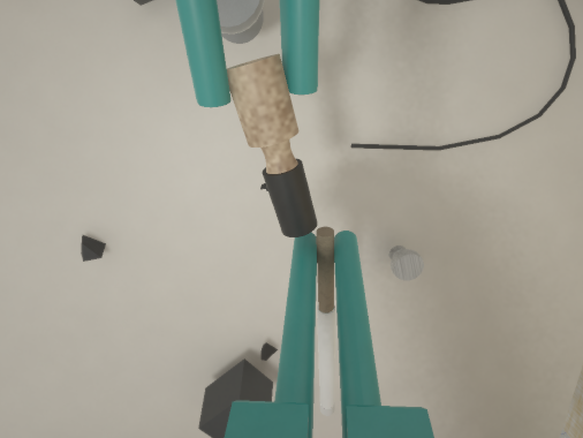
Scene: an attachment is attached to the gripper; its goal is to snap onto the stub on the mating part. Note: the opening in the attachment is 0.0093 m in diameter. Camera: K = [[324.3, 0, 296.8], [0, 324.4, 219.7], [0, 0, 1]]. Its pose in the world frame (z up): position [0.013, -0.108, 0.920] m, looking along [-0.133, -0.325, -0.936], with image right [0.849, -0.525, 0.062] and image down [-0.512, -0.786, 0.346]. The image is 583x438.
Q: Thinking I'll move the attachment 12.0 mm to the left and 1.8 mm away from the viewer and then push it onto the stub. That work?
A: No. That move goes the wrong way. Swing the attachment's tail end 11° to the right and 2° toward the viewer, pivoting on its leading end. Move the attachment 12.0 mm to the right and 1.8 mm away from the viewer. Then slide it straight on.
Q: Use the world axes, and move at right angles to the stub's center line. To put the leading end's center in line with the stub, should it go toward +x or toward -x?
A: +x
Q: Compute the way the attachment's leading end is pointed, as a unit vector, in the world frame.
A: [-0.28, -0.95, -0.15]
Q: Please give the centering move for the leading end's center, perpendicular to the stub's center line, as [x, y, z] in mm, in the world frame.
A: [10.8, -5.5, -0.6]
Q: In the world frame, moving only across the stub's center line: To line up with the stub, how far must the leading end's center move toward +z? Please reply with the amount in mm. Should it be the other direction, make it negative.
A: -0.6
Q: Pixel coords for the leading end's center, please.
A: [299, 227]
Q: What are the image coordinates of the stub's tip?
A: [325, 231]
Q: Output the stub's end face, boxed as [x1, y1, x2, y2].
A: [316, 226, 334, 236]
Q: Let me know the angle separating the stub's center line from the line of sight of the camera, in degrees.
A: 55
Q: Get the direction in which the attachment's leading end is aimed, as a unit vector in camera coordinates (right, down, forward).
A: [0.25, 0.84, 0.49]
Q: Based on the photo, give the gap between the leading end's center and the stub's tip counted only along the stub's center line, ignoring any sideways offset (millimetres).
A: 4.3
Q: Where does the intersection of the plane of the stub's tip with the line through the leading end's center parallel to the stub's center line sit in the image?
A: [300, 234]
